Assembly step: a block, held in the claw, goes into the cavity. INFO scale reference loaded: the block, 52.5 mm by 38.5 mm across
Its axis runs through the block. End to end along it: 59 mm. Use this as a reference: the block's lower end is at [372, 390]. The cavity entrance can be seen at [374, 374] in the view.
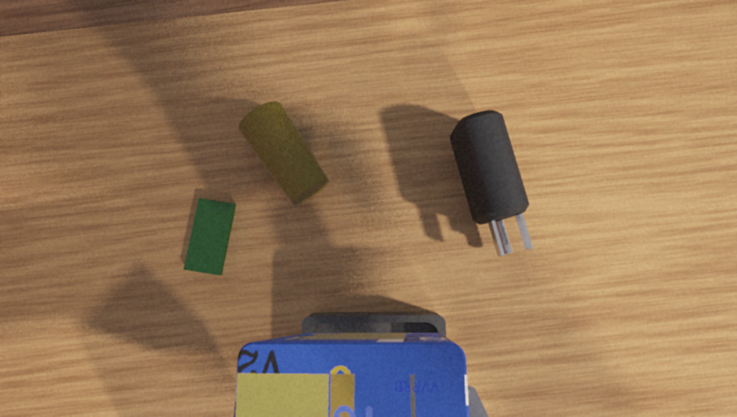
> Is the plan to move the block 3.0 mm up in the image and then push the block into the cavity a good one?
No. That move goes the wrong way. Swing the block's back end 4.8 deg right and 5.4 deg down in the image, pivoting on its leading end. Shift the block 3.0 mm down in the image. Then push it straight in.
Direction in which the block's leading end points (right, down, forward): [0.10, 0.24, 0.97]
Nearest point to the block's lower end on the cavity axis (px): [373, 399]
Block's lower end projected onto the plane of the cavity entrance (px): [373, 366]
